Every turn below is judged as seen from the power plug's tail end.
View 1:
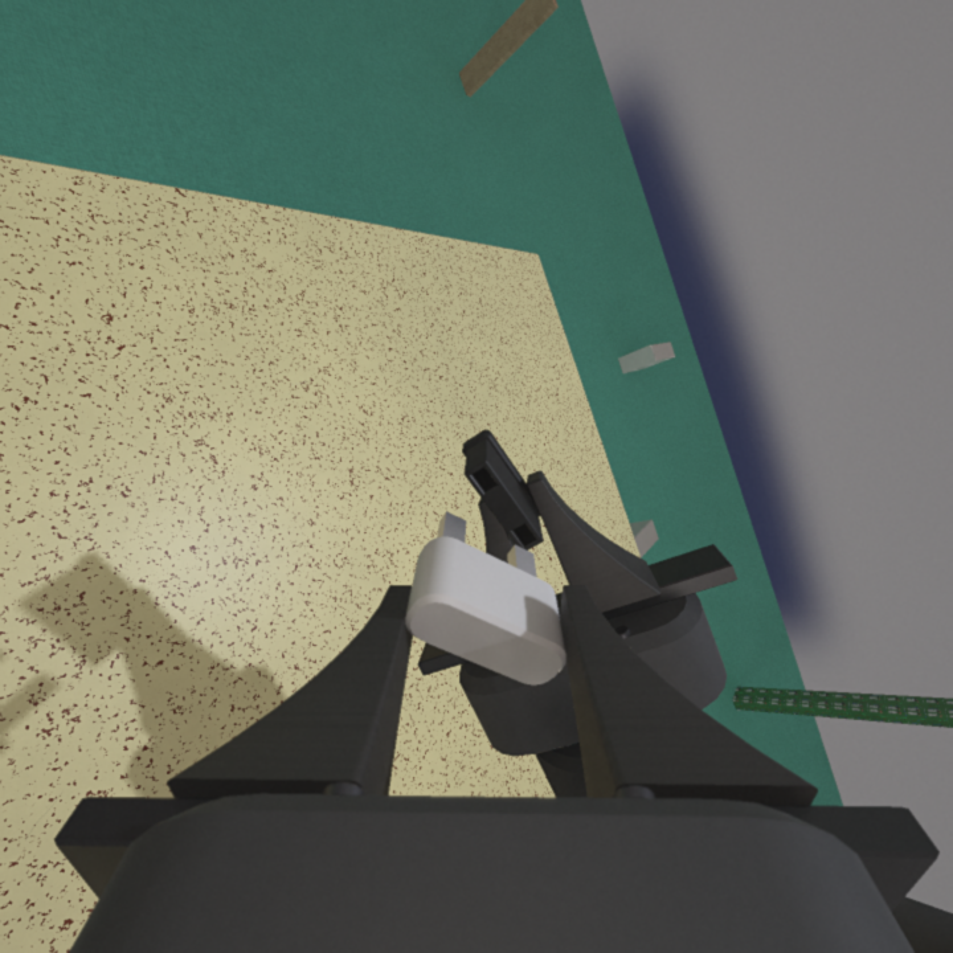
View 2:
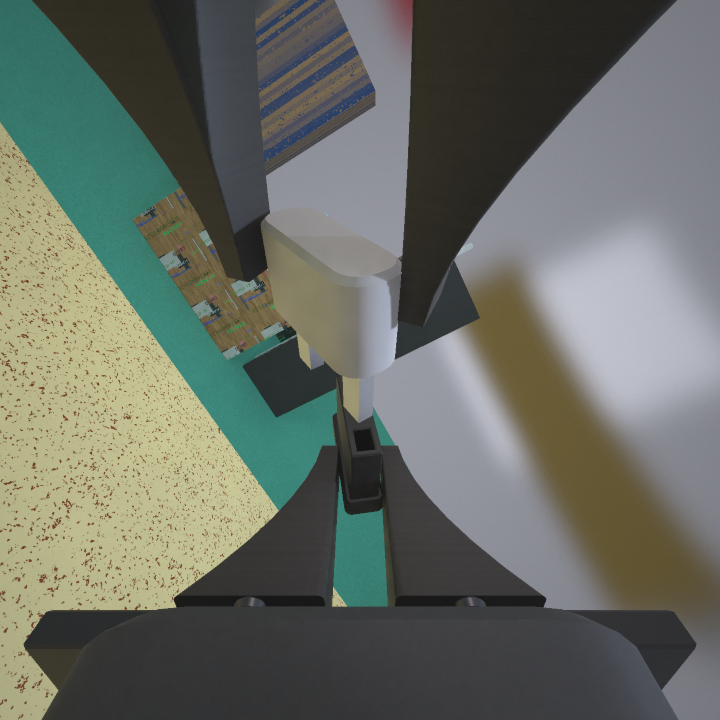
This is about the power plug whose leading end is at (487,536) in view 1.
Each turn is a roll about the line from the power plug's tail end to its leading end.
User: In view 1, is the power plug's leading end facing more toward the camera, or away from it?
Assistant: Away

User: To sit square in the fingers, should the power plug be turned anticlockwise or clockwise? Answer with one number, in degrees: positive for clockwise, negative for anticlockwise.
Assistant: -31
